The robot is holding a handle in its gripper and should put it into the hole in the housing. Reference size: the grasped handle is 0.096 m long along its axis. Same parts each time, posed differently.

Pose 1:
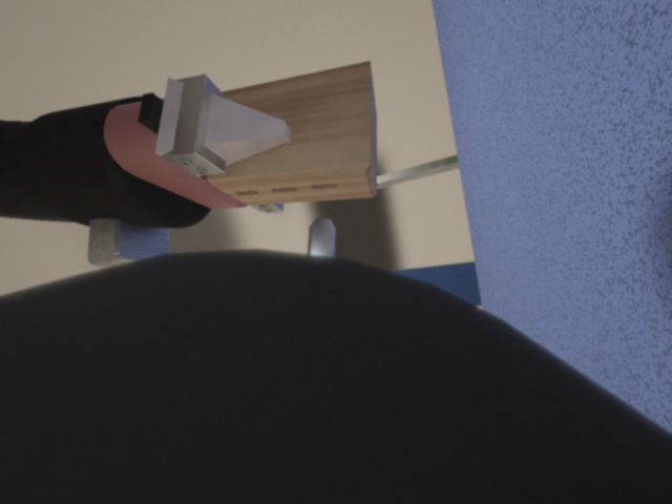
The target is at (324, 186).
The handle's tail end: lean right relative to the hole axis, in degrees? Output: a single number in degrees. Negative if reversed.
-1
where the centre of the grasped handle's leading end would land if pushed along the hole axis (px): (323, 184)

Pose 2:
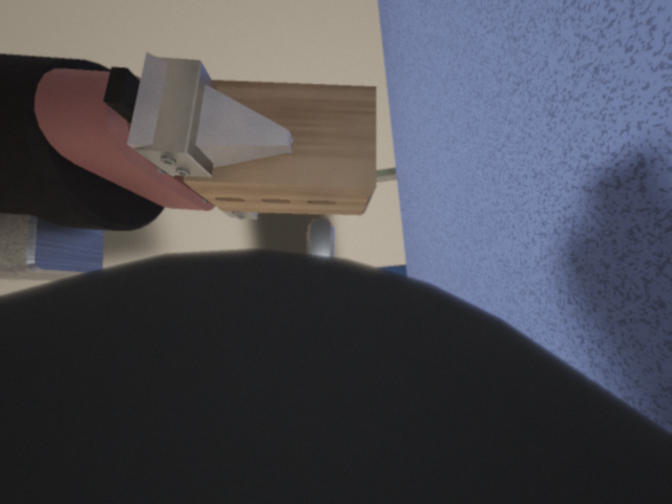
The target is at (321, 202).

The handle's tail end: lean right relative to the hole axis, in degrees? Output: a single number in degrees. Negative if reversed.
0
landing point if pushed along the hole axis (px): (321, 202)

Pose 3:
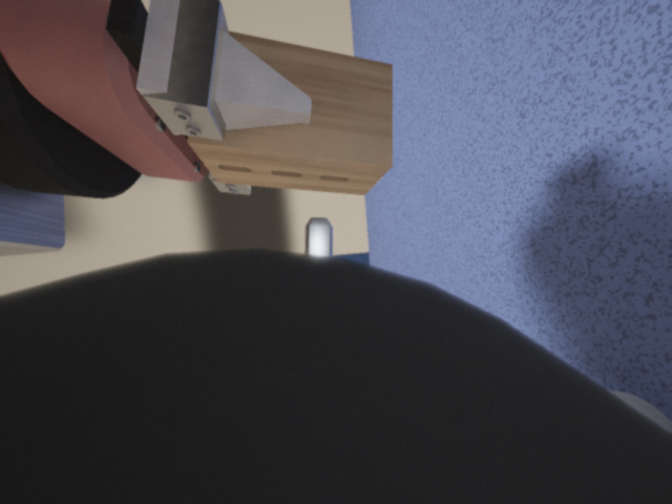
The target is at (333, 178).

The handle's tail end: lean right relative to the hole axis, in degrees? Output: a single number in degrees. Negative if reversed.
+1
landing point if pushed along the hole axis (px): (320, 175)

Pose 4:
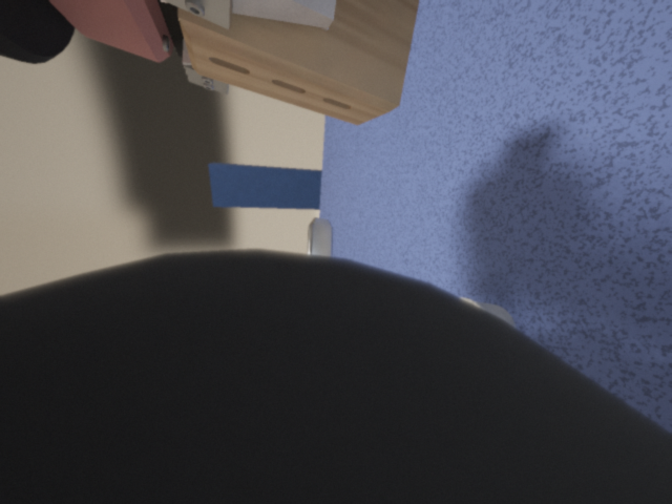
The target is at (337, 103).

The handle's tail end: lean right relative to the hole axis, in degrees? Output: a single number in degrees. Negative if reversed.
+6
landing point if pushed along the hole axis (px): (337, 100)

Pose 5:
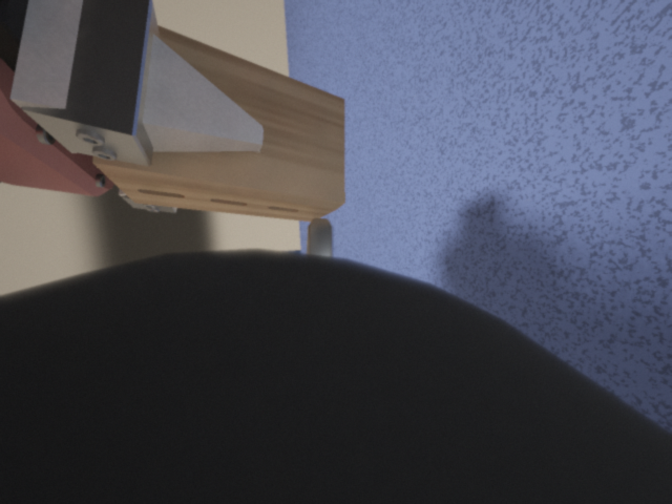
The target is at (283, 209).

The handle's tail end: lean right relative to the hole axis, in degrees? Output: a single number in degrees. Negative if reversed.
-2
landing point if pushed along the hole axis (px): (321, 213)

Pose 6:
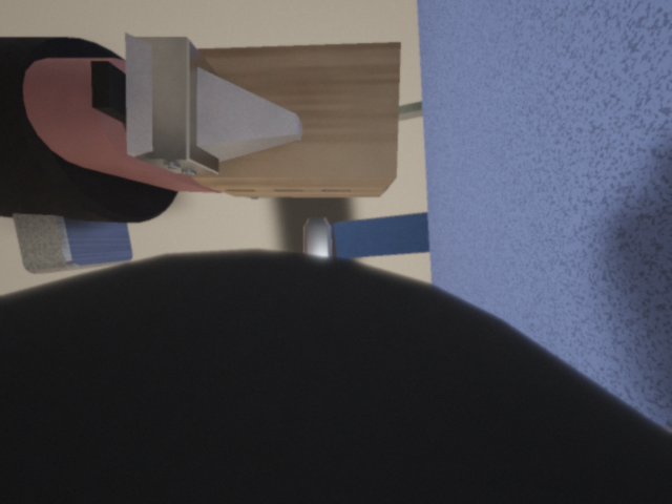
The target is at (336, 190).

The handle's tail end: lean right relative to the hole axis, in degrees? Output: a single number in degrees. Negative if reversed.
+2
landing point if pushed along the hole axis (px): (317, 190)

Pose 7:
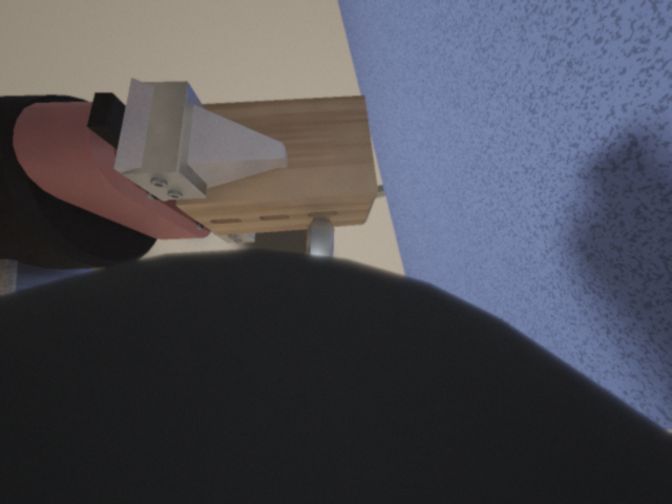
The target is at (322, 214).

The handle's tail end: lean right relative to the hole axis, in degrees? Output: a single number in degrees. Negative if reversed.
-6
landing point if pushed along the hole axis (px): (321, 217)
